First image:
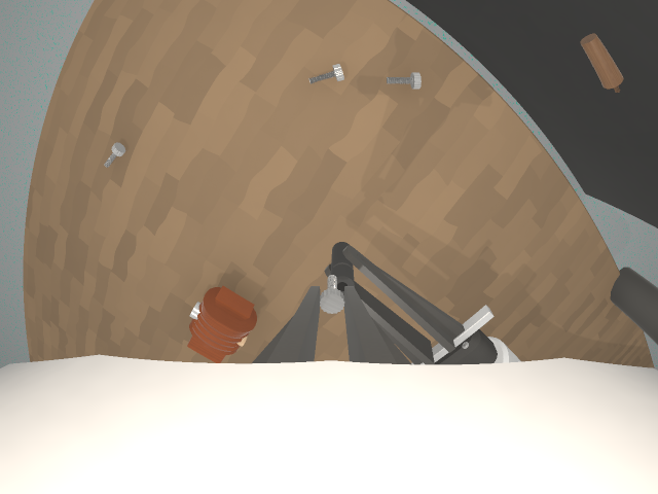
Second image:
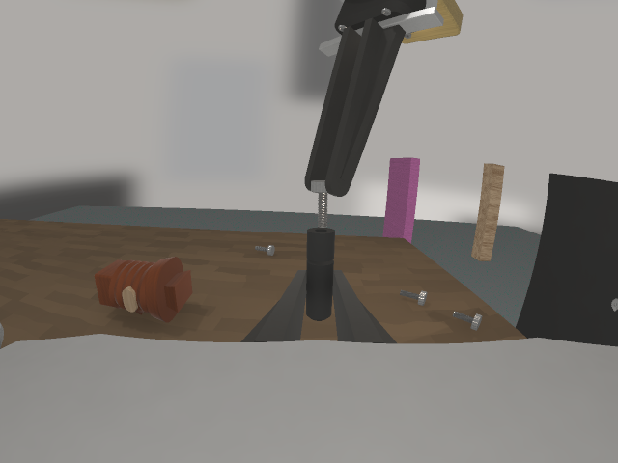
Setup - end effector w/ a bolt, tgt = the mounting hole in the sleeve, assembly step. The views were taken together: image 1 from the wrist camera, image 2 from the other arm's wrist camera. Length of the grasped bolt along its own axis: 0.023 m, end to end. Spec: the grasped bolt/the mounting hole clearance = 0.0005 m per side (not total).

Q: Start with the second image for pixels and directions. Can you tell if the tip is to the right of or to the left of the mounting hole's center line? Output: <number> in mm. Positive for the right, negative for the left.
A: 0.6
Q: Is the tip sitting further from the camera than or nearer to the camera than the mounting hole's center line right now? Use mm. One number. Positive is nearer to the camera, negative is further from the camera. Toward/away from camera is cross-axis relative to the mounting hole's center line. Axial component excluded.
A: -7.6
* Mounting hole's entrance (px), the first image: [342, 286]
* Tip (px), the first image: [332, 278]
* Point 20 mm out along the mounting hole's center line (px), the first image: [342, 308]
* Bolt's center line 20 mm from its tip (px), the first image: [332, 300]
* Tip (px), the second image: [322, 226]
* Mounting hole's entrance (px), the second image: [321, 230]
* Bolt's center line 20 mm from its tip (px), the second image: [323, 186]
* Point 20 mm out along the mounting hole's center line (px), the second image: [321, 188]
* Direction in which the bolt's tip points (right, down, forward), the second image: [-0.01, 0.96, 0.26]
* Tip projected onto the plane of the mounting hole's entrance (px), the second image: [322, 226]
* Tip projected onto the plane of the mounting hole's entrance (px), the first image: [332, 278]
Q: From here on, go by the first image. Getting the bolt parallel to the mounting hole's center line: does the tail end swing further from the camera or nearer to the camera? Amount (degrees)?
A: Nearer, 1.6°
